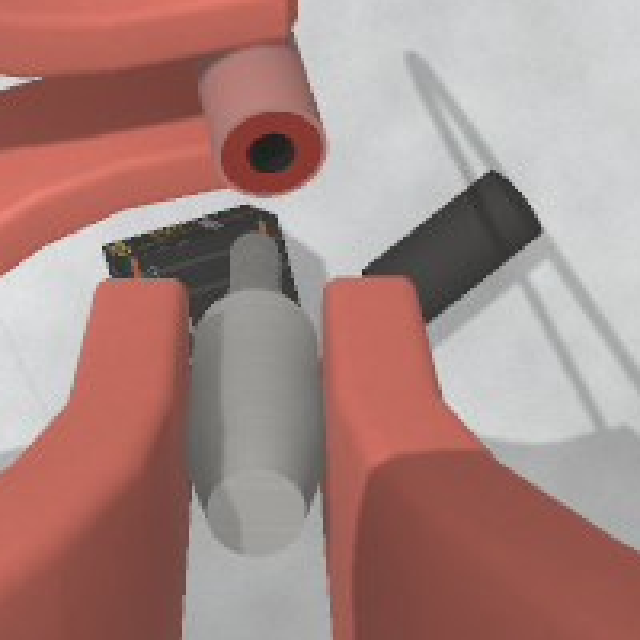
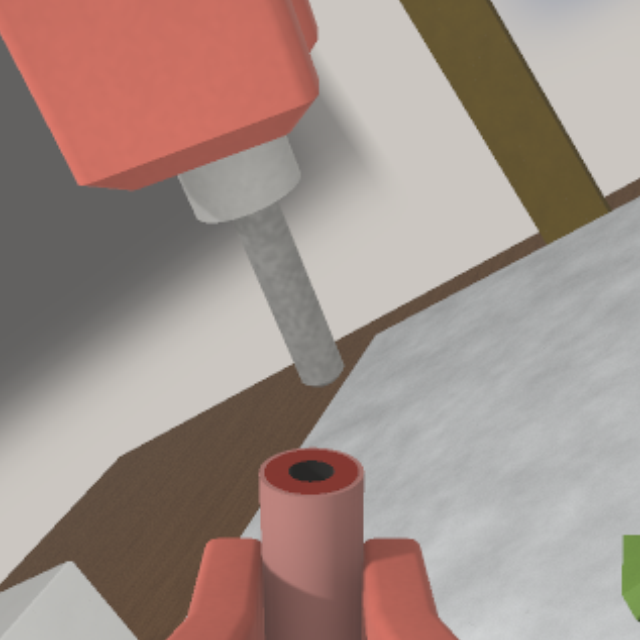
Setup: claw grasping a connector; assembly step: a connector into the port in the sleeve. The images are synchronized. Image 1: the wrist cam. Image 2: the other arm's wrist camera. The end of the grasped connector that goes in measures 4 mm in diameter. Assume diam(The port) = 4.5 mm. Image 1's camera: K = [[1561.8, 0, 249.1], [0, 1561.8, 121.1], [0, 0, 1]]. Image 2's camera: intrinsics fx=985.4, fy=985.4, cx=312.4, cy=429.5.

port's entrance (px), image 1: (271, 153)
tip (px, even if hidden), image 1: (255, 251)
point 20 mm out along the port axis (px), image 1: (313, 309)
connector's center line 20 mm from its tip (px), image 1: (255, 359)
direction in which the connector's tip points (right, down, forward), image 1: [0.00, -0.30, 0.95]
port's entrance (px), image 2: (311, 471)
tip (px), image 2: (324, 377)
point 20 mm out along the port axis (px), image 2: (309, 269)
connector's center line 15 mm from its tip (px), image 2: (262, 227)
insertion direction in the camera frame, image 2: [0.01, 0.90, 0.43]
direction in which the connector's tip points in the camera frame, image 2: [0.34, 0.77, 0.53]
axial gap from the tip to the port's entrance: 11.1 mm
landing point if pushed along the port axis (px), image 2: (325, 487)
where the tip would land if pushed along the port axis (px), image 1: (235, 168)
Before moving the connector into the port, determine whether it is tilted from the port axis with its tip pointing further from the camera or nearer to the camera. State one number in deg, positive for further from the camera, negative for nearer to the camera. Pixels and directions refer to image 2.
+9
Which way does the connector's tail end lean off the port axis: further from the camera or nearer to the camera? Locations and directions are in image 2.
nearer
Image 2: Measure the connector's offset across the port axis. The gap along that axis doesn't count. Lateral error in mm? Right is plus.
1.3 mm
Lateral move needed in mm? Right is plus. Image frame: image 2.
-1.3 mm
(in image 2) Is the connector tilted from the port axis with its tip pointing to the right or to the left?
right
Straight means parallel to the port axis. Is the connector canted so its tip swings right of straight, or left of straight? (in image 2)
Right
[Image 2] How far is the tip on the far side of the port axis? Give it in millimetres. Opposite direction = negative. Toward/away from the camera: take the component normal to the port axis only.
-3.2
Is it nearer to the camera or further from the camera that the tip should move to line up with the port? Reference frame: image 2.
further
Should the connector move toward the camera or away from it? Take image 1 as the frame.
toward
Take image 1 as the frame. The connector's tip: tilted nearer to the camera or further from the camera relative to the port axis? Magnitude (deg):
further, 21°
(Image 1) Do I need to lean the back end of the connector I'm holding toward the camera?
No.
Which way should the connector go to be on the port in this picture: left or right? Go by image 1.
right
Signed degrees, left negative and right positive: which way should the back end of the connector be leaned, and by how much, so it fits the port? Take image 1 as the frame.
+4°
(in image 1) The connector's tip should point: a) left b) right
a
